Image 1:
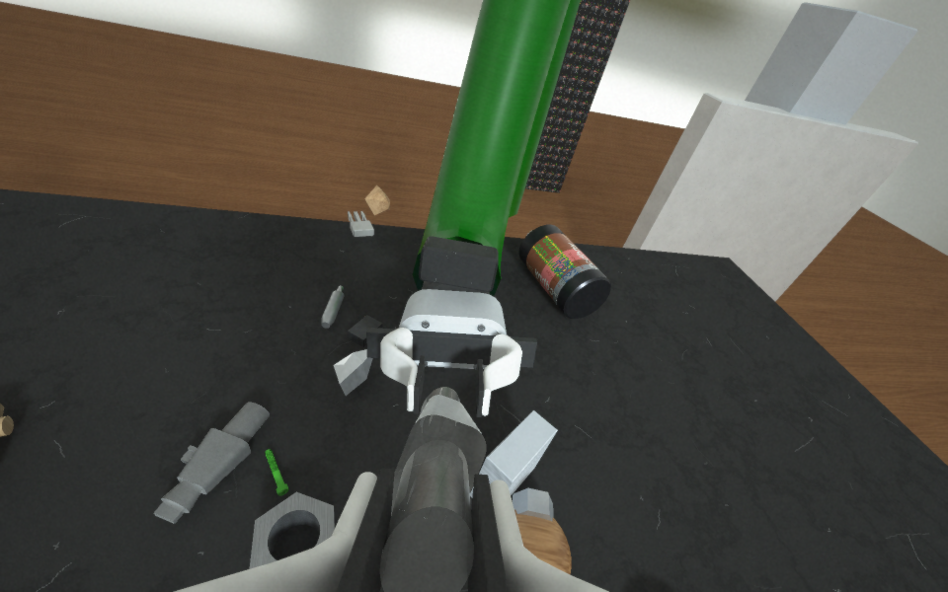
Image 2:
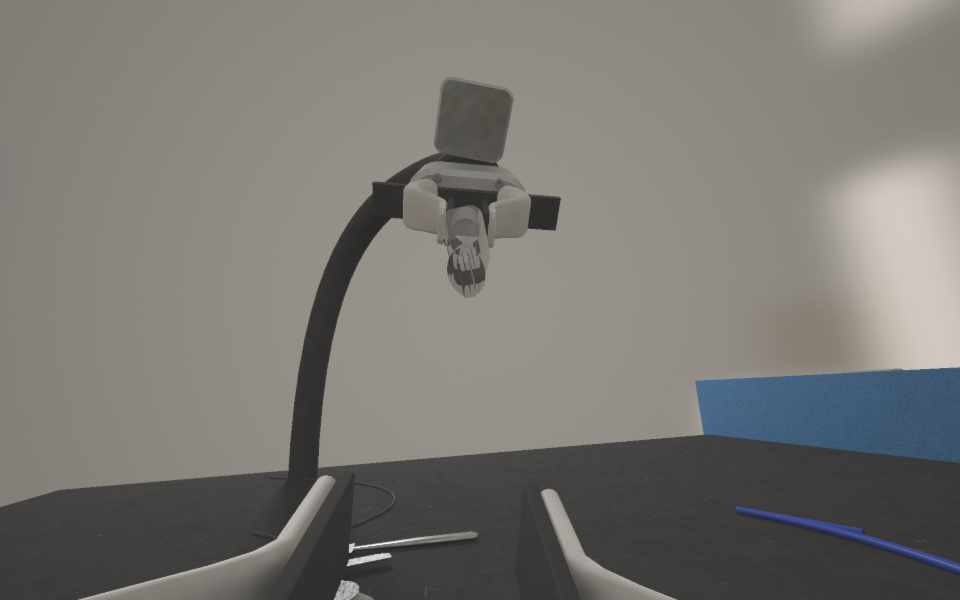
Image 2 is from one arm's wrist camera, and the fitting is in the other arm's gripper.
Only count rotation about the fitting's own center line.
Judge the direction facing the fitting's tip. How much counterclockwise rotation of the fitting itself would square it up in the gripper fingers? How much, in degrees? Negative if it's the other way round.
-16
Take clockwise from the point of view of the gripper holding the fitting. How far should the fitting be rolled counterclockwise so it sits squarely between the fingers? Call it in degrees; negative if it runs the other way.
16
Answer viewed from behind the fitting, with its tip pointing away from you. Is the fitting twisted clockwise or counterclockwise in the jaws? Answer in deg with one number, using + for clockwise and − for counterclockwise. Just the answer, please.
16
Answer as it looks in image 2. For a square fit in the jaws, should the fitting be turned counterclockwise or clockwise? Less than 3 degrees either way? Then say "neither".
Clockwise
